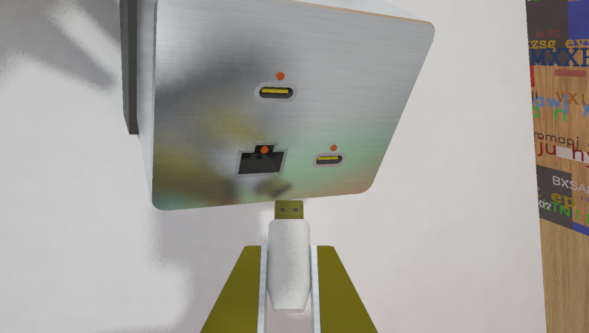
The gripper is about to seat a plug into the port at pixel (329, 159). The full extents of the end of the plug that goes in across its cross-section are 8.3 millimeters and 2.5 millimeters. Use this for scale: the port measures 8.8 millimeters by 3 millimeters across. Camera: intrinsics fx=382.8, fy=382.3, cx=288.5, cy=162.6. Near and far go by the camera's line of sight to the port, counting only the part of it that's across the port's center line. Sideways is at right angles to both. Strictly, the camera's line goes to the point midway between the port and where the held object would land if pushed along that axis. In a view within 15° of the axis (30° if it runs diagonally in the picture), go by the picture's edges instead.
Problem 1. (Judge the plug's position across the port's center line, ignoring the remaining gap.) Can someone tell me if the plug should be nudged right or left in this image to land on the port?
It should be nudged right.

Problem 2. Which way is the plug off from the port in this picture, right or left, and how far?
Left, 16 mm

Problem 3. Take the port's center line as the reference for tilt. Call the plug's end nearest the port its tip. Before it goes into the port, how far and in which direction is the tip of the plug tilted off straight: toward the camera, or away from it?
4° toward the camera

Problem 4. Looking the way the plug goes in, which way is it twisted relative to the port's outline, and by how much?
Counterclockwise, 16°

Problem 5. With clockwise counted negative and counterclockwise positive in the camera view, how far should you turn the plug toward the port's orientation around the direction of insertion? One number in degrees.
-16°

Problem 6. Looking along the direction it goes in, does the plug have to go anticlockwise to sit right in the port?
No

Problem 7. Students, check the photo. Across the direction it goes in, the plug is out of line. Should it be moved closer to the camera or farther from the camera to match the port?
Closer

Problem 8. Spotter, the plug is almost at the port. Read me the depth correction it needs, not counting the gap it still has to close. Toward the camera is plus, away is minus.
+3 mm

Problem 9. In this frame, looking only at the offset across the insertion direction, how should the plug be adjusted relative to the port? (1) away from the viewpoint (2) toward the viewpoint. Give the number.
2

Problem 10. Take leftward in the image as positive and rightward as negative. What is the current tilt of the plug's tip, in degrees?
-25°

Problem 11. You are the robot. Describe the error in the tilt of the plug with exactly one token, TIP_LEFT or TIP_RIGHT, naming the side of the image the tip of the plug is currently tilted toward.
TIP_RIGHT
